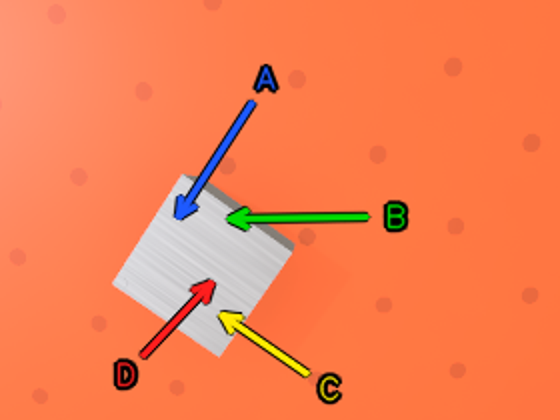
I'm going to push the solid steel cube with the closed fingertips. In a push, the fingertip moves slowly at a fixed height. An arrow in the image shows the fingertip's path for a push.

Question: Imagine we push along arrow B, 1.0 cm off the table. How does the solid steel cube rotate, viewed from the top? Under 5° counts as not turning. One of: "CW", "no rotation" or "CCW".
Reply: CCW
